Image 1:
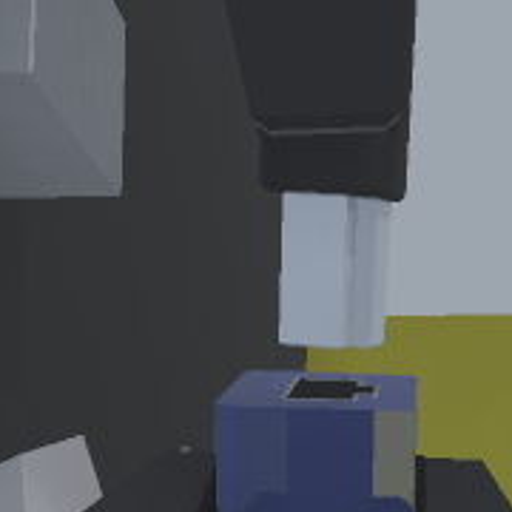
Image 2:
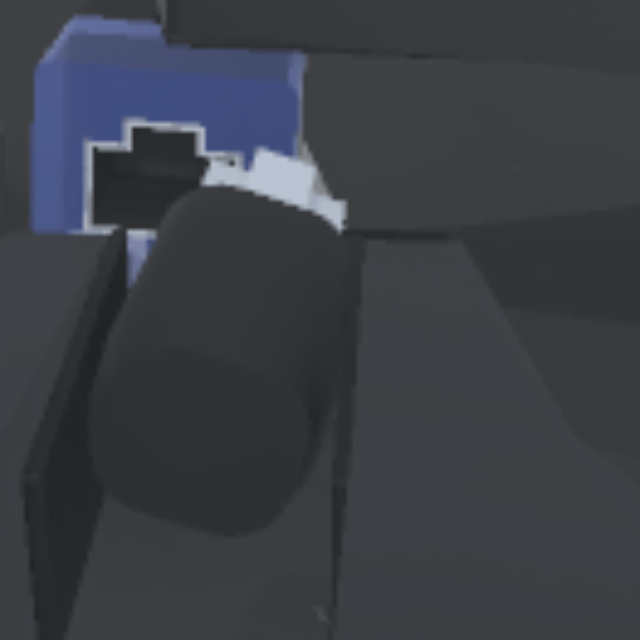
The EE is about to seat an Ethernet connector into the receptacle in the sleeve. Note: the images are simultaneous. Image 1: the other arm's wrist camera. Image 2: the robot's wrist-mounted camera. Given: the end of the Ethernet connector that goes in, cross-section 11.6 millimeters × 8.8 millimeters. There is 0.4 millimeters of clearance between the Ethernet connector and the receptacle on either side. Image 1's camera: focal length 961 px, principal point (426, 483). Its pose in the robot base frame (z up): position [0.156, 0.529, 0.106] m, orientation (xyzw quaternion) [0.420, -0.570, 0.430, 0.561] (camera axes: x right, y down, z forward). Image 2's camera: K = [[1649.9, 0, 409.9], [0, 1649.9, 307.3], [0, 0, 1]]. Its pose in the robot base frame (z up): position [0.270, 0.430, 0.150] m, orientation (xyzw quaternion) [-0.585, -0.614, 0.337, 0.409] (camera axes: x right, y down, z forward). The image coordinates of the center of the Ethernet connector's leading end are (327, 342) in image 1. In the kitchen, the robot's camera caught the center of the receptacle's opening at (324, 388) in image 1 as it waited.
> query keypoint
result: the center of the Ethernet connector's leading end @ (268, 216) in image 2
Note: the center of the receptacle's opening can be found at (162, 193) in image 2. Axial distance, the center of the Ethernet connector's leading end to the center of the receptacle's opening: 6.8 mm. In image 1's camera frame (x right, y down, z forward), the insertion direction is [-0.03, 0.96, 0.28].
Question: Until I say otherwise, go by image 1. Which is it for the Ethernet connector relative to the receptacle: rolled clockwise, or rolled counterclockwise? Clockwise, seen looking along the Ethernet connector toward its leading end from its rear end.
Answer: clockwise

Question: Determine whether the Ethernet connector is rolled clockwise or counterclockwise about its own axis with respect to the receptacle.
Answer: clockwise

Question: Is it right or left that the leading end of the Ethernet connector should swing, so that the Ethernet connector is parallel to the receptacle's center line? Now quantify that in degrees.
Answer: right, 1.9°

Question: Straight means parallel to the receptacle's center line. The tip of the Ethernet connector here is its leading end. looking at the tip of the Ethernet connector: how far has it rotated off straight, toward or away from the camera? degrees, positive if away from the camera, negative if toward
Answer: -2.1°

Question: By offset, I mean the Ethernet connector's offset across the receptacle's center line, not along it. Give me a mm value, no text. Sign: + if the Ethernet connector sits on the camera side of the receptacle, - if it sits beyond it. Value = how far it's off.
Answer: 9.6

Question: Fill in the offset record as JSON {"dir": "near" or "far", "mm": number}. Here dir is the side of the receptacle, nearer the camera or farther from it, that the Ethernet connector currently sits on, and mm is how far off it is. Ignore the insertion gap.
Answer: {"dir": "near", "mm": 9.6}

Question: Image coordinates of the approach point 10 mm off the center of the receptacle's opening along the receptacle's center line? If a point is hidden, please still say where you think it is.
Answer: (324, 303)

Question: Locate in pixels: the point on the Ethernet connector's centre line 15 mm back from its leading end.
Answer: (333, 196)

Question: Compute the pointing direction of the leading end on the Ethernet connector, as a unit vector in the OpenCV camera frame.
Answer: [-0.06, 0.97, 0.24]

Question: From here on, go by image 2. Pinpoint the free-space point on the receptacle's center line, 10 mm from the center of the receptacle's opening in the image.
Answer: (148, 233)

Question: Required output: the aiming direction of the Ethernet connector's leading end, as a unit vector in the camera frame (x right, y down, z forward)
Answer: [0.01, -0.36, 0.93]

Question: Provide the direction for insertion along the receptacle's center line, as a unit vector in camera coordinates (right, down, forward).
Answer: [-0.03, -0.39, 0.92]

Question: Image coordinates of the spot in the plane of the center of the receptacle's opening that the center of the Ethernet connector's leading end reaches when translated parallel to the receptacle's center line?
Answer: (272, 189)

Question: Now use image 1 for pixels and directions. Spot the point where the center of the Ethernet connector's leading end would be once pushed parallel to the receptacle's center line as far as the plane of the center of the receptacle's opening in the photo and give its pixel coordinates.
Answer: (327, 405)
